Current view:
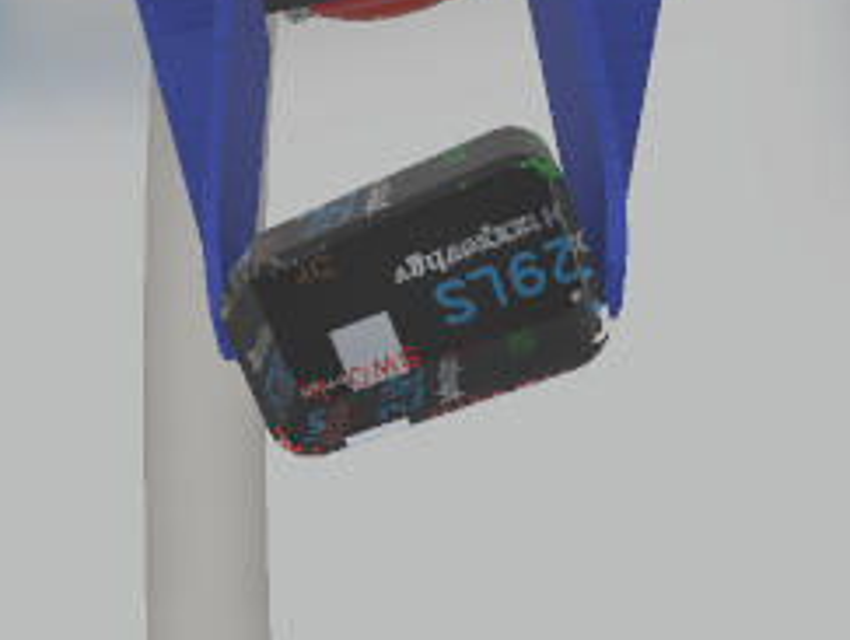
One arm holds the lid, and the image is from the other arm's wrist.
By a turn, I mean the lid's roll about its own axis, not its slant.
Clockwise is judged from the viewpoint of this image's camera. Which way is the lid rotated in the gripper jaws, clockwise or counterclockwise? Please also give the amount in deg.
Counterclockwise, 16 degrees
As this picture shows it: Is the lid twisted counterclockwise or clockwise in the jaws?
Counterclockwise
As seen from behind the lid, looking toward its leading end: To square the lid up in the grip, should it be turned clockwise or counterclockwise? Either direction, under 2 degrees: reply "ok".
Counterclockwise
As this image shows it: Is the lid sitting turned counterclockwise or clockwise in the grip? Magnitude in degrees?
Counterclockwise, 16 degrees
